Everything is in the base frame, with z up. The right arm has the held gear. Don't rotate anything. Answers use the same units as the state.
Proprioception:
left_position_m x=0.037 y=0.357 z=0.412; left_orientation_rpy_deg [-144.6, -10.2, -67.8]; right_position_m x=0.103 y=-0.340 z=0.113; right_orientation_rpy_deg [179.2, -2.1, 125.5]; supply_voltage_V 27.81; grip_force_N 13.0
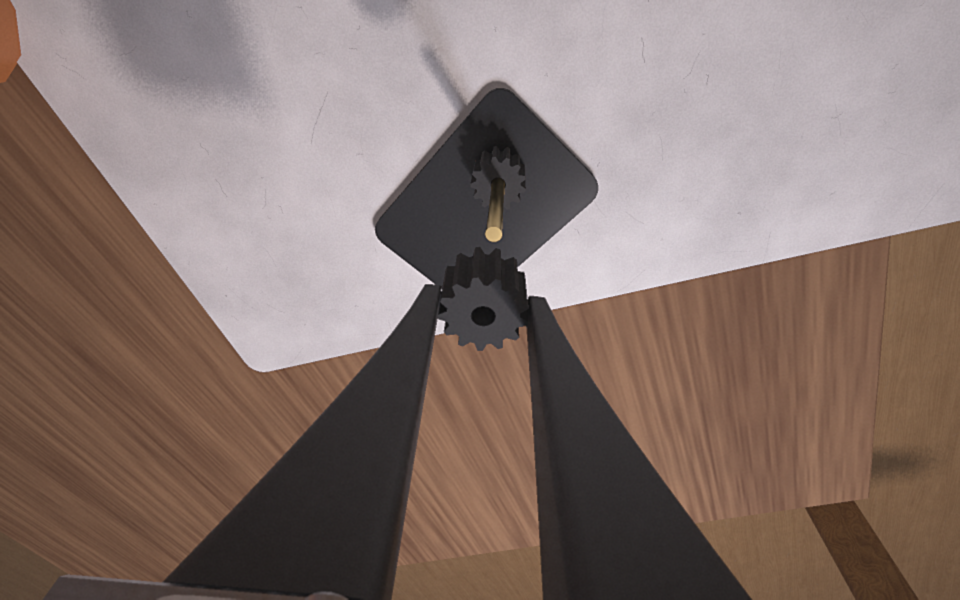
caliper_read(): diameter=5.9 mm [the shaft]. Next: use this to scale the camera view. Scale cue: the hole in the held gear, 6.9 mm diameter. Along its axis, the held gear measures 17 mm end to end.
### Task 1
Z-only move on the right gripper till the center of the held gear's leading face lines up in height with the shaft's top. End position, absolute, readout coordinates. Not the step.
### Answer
x=0.103 y=-0.340 z=0.080
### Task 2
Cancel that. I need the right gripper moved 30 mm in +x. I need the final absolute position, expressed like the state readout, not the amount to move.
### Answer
x=0.133 y=-0.340 z=0.113
